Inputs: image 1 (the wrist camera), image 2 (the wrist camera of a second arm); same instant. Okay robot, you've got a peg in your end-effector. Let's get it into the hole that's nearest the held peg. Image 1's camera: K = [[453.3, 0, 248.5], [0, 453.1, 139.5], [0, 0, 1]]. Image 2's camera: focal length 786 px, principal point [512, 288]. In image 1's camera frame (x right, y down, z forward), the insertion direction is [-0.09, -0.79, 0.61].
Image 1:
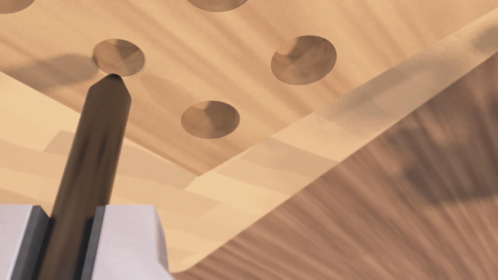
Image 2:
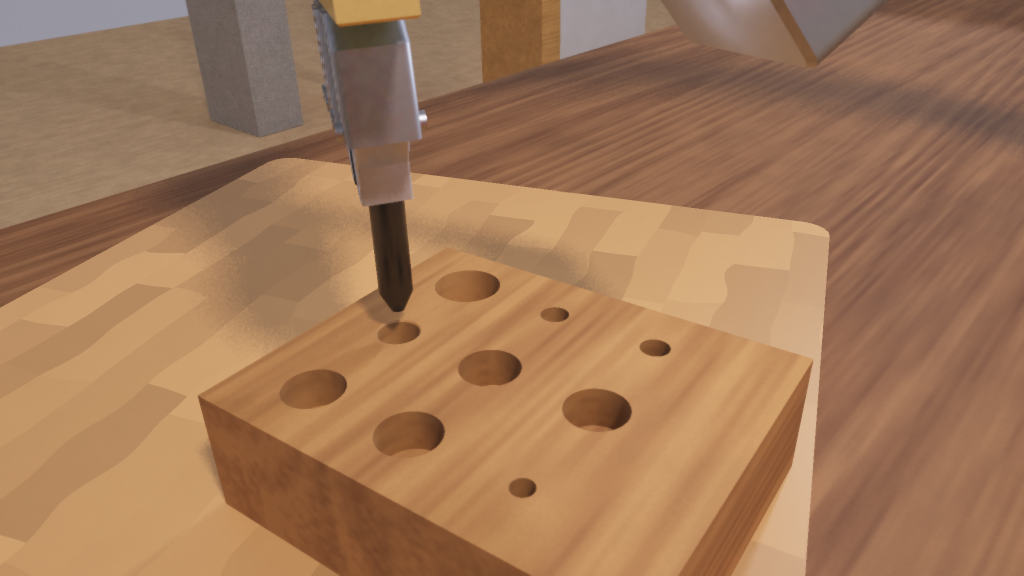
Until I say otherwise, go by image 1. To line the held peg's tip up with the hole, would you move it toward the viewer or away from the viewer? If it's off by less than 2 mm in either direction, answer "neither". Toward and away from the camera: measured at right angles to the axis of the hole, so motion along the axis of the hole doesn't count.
neither
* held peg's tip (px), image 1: [114, 79]
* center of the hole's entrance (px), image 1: [118, 59]
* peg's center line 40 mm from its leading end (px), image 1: [70, 247]
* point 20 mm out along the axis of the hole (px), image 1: [110, 126]
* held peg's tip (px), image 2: [398, 309]
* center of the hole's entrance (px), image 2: [398, 331]
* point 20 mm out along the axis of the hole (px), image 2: [391, 267]
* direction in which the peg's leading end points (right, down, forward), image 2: [0.04, 0.91, 0.41]
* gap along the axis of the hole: 7 mm
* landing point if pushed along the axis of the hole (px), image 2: [400, 331]
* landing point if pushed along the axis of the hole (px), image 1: [117, 58]

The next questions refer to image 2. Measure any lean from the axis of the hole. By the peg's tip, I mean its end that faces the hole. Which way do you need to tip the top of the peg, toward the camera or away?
toward
